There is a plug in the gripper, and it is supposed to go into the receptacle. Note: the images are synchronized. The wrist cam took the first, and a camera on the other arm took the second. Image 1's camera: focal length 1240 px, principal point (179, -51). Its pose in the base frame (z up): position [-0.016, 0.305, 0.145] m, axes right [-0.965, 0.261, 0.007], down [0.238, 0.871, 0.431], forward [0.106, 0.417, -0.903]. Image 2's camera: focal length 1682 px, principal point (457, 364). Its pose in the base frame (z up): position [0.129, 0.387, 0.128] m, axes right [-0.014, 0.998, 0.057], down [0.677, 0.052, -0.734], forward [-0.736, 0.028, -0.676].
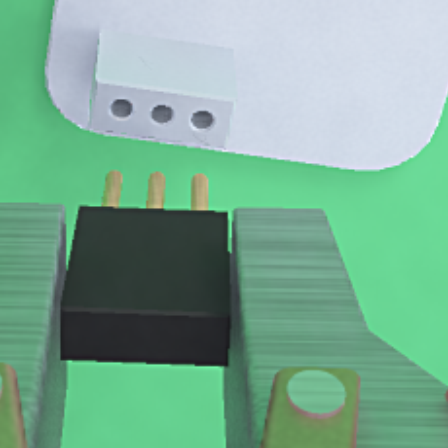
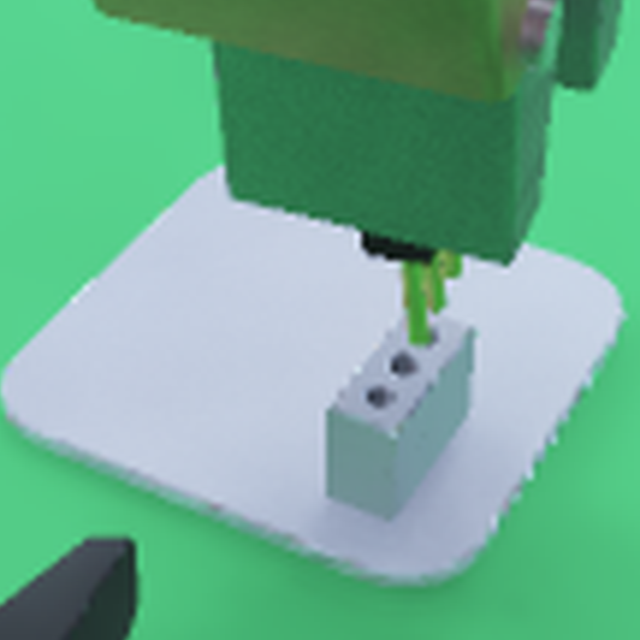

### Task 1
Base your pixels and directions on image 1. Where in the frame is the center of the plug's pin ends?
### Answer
(157, 179)
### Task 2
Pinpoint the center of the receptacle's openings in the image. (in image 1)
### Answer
(161, 115)
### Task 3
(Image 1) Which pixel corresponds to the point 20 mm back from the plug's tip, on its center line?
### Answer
(149, 274)
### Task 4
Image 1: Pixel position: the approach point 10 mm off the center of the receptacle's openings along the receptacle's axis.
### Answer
(161, 162)
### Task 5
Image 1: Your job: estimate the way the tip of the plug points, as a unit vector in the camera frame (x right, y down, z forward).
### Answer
[0.02, -0.32, 0.95]
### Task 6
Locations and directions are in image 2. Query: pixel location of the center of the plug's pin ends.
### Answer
(436, 305)
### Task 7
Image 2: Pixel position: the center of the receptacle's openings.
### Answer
(403, 364)
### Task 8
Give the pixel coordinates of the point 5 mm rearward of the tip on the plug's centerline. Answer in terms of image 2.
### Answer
(432, 264)
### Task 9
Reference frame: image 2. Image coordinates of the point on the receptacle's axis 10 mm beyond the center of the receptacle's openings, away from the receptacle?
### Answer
(407, 286)
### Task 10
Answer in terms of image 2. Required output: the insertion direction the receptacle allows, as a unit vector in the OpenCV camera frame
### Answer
[-0.06, 0.73, 0.68]
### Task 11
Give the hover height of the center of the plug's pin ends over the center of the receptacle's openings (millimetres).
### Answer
9.0 mm
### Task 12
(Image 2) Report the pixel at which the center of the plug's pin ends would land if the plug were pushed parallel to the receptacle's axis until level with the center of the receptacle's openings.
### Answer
(431, 375)
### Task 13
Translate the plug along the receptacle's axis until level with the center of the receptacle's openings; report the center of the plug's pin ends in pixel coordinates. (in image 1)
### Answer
(157, 136)
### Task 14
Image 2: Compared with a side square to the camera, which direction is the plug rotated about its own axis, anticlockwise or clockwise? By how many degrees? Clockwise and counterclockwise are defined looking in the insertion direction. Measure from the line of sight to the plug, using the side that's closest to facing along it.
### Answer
clockwise, 22°
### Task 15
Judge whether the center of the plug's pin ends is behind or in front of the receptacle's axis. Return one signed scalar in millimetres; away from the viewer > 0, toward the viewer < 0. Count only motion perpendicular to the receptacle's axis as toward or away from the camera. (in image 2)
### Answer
-1.3
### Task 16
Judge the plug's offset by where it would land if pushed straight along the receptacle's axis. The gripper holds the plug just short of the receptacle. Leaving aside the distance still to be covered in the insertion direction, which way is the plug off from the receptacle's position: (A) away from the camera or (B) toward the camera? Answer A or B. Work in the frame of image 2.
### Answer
B
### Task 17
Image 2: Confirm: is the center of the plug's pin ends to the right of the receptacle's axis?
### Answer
yes
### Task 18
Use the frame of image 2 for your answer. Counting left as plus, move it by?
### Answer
2.9 mm
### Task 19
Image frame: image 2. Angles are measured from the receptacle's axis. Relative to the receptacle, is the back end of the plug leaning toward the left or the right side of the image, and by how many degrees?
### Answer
Toward the left side, 7 degrees
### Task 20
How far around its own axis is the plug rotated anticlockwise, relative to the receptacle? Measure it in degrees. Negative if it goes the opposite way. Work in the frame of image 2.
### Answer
8
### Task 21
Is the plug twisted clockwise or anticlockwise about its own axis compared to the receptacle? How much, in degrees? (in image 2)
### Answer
anticlockwise, 8°
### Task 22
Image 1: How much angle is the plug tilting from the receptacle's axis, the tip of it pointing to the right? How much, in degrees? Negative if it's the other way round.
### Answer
2
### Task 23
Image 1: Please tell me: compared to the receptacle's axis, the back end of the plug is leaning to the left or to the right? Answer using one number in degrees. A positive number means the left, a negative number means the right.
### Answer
2
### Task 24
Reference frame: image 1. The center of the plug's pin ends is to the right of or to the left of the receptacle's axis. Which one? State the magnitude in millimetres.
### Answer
left, 0.5 mm
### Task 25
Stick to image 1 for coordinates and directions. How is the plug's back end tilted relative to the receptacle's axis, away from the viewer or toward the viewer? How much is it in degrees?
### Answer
toward, 7°
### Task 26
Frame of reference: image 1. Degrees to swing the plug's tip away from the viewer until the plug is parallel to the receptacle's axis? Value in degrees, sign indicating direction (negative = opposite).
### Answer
-7
